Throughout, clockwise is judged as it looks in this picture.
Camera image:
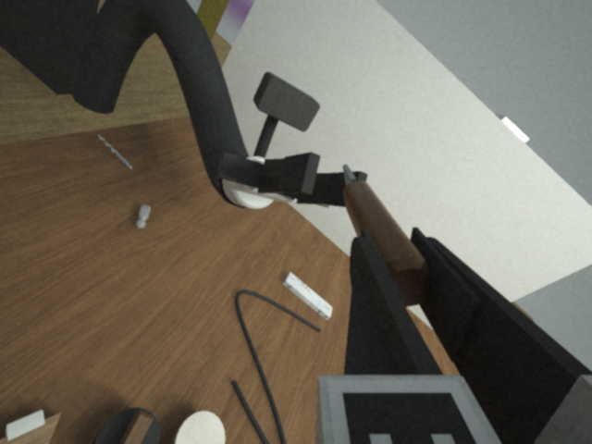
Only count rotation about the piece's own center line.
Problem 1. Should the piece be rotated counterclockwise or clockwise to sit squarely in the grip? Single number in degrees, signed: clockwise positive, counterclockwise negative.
14
